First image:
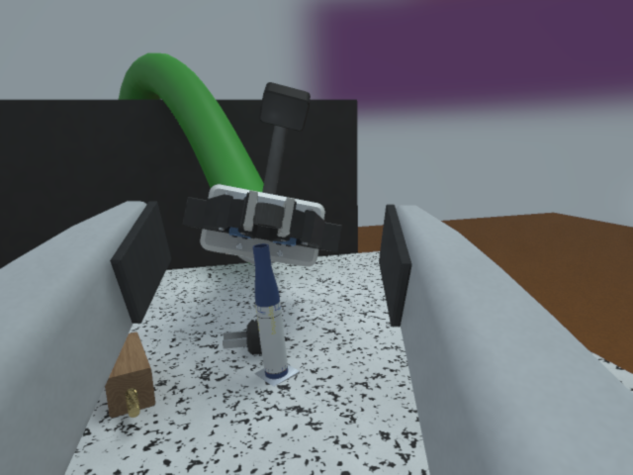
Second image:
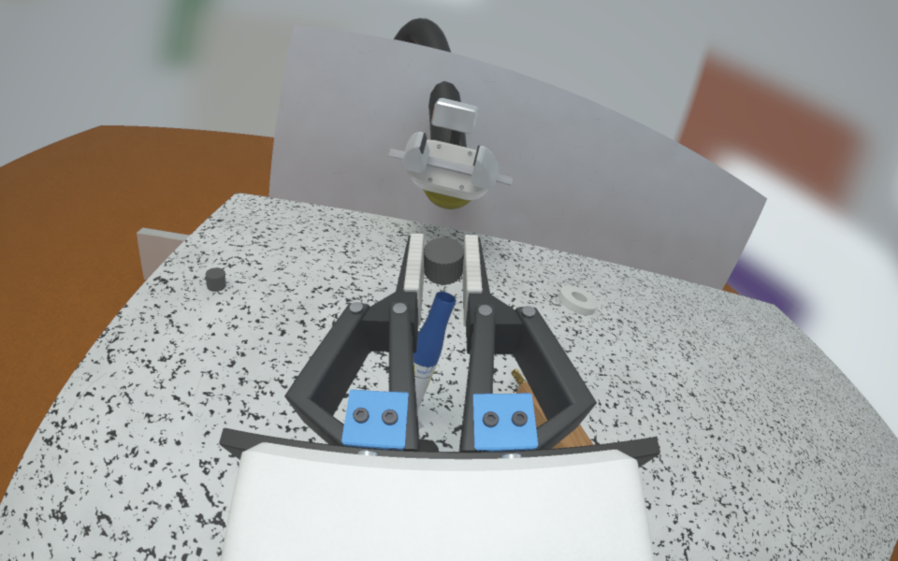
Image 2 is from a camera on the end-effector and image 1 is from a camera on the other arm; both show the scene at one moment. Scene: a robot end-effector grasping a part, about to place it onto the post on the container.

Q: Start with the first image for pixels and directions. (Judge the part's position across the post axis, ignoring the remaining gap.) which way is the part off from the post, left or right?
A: right
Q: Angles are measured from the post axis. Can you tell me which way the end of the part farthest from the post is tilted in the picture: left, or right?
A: Right
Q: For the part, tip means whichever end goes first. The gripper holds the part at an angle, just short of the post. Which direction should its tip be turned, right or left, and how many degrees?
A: Right, 17 degrees
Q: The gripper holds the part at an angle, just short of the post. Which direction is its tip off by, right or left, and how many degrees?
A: Left, 17 degrees
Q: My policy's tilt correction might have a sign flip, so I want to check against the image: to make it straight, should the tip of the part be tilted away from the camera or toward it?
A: The tip should be tilted away from the camera.
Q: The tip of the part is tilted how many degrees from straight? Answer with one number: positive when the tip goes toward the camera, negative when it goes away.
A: +18°
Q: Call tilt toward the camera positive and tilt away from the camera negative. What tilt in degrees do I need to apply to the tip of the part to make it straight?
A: -18°
